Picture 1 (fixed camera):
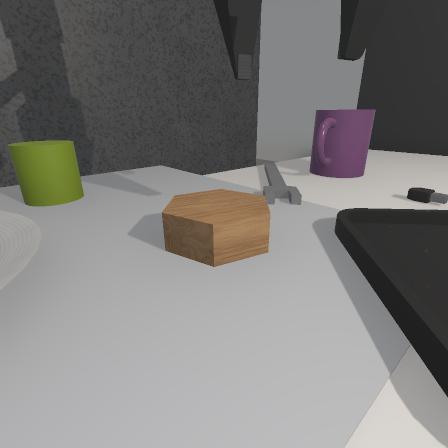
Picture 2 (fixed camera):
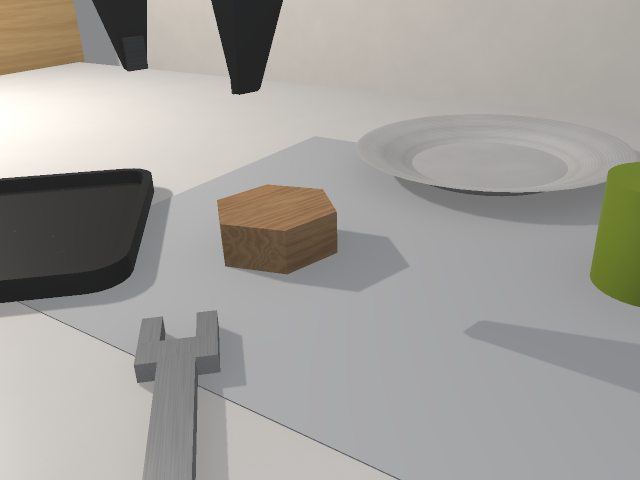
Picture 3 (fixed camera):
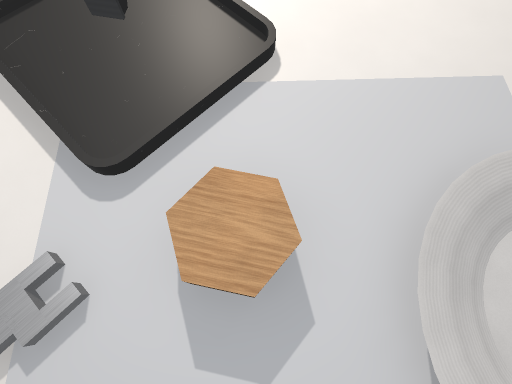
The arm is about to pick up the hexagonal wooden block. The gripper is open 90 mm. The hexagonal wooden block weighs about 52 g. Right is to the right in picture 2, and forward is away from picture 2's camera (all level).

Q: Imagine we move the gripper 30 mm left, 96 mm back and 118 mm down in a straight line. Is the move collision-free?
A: No.
